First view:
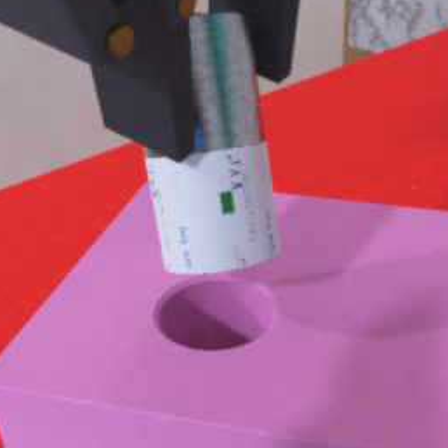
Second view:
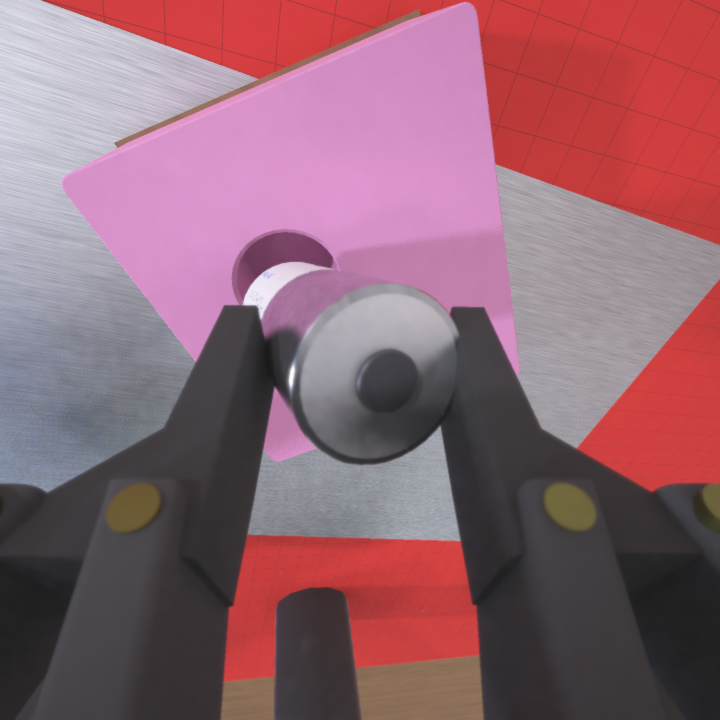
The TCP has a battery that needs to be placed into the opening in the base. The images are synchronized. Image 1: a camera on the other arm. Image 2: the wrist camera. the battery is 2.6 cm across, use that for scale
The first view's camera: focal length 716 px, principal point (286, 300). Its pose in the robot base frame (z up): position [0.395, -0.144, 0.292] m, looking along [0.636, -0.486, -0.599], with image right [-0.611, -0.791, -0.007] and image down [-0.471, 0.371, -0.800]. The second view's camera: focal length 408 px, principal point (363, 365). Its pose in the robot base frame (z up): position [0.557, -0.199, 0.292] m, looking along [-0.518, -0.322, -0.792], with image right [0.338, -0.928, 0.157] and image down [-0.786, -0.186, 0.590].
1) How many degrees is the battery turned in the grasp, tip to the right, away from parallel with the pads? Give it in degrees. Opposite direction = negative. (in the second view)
-22

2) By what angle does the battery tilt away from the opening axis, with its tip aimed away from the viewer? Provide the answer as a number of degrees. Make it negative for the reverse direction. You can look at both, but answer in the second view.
19

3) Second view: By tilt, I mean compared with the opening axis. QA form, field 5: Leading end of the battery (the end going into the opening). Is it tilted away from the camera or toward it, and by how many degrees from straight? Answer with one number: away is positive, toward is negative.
19°

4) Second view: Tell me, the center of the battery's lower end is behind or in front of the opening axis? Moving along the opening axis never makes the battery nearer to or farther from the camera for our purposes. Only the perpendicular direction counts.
Behind

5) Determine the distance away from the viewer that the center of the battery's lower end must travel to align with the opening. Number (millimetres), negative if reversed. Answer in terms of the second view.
-2.0

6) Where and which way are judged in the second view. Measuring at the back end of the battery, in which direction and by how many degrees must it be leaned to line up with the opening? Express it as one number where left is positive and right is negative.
+13°

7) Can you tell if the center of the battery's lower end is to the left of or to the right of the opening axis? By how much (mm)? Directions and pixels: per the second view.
1.4 mm right
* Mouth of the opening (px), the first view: (216, 309)
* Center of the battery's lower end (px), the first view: (223, 260)
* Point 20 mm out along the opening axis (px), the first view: (210, 236)
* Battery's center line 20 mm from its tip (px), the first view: (209, 170)
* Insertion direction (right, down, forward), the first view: [0.01, 0.80, 0.60]
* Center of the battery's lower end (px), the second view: (296, 316)
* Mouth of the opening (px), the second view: (289, 284)
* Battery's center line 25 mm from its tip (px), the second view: (328, 339)
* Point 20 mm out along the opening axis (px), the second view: (290, 322)
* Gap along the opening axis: 13.8 mm
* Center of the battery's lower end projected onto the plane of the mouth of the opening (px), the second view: (295, 291)
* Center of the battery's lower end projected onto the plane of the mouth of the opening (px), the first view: (227, 309)
